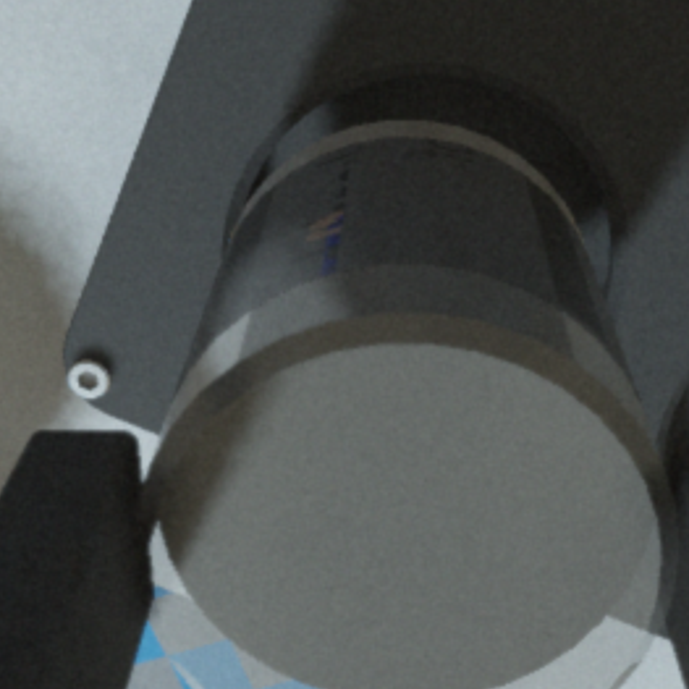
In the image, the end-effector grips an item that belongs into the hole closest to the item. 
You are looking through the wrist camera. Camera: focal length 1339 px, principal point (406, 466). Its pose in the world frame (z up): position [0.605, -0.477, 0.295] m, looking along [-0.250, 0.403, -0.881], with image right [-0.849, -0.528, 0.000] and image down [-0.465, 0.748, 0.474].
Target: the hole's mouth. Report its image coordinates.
(425, 270)
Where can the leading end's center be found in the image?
(406, 300)
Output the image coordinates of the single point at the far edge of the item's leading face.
(409, 450)
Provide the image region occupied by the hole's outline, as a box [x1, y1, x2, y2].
[235, 77, 614, 439]
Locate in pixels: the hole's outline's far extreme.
(427, 439)
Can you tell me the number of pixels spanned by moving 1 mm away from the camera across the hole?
6.6
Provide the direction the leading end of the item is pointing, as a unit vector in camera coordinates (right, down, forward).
[0.00, -0.47, 0.88]
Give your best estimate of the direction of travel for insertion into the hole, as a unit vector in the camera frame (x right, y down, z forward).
[0.00, -0.47, 0.88]
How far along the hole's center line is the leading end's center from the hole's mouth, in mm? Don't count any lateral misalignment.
9.8 mm
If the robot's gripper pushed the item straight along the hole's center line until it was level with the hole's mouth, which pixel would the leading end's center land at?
(406, 276)
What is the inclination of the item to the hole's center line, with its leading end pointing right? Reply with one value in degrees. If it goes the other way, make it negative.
0
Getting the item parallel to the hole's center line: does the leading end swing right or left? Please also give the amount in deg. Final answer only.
0°
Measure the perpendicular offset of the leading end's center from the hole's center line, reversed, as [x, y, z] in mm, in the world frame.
[-1.9, -2.2, 0.0]
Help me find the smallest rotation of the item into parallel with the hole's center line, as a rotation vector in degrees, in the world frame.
[0, 0, 0]
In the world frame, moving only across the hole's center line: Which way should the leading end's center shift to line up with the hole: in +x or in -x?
-x
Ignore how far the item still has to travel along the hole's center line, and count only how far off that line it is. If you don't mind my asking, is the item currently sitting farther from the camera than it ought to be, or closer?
farther
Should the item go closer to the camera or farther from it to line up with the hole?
Closer
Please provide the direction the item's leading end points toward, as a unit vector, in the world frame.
[0.00, 0.00, -1.00]
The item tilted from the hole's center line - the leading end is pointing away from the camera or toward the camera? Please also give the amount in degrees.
0°
